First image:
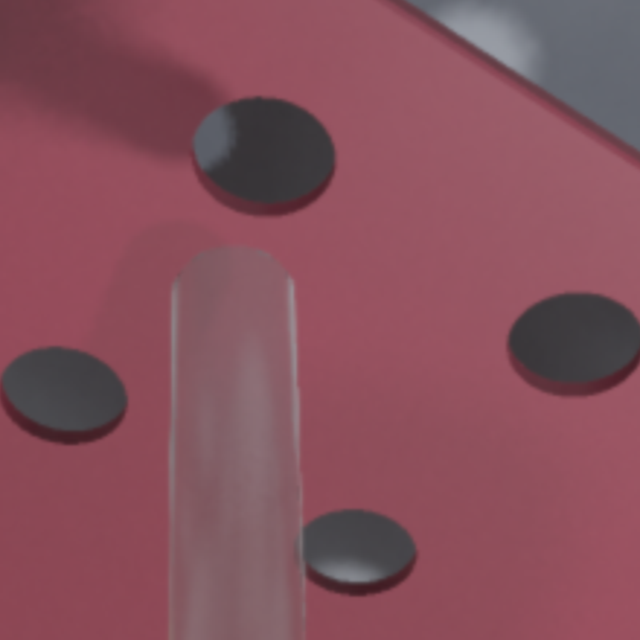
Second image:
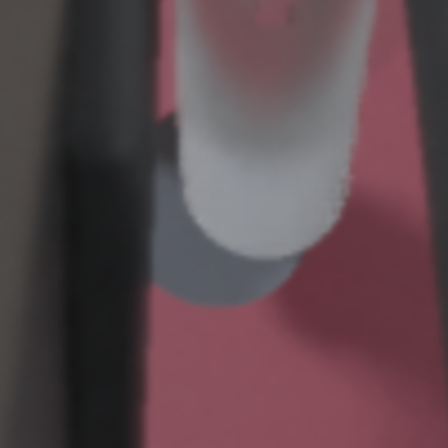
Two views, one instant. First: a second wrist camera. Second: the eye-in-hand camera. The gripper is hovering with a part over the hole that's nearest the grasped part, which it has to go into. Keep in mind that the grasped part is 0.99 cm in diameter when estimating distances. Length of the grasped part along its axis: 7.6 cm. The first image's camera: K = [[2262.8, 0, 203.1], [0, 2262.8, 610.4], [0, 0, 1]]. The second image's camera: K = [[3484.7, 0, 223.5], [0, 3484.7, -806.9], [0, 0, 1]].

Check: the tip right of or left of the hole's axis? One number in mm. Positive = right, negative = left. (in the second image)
+1
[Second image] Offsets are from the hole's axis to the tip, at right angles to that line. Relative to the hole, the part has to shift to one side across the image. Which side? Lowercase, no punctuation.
left
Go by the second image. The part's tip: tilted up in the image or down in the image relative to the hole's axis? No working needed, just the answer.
Down
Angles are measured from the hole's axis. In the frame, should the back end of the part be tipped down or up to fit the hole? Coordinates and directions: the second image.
down
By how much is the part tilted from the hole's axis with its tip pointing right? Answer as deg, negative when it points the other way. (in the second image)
+5
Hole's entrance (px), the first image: (263, 158)
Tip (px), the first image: (233, 285)
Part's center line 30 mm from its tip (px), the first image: (236, 577)
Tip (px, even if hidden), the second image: (265, 174)
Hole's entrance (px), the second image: (218, 202)
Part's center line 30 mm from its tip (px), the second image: (271, 43)
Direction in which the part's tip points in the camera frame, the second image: [0.00, 0.47, 0.88]
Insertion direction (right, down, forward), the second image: [-0.09, 0.37, 0.92]
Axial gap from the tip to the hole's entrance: 18 mm
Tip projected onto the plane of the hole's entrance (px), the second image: (235, 206)
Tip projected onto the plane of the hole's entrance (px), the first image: (250, 155)
